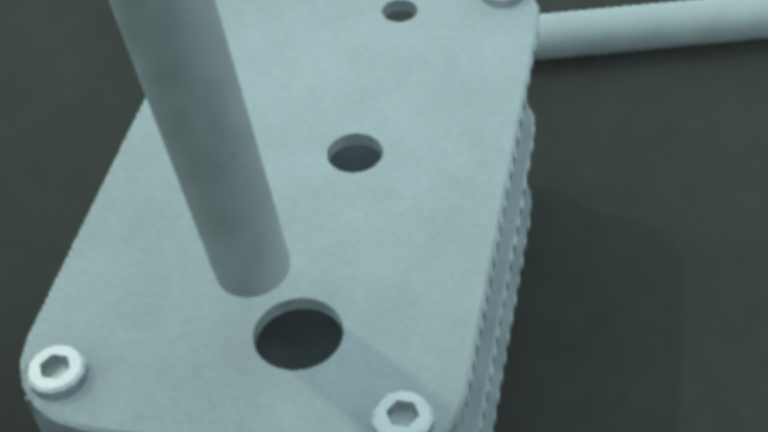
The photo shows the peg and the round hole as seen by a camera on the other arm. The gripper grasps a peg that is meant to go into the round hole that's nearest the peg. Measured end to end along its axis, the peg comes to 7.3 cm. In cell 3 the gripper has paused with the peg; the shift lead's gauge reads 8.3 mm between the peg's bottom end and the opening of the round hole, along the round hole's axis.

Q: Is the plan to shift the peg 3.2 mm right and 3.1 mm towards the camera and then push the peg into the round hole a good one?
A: No. Tilt the peg's tail end 4° right and 4° away from the camera, pivoting on its tip. Then make that move, and slide it straight in.
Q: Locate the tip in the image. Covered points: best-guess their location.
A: (252, 265)
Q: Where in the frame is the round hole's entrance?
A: (298, 333)
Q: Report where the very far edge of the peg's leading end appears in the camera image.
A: (246, 236)
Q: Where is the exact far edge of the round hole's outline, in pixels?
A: (290, 299)
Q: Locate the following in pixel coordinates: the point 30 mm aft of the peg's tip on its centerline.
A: (179, 47)
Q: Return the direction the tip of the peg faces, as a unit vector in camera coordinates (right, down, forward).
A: [0.08, 0.58, 0.81]
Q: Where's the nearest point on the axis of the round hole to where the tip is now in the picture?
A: (288, 282)
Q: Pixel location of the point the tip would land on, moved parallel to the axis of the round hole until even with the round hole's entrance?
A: (263, 316)
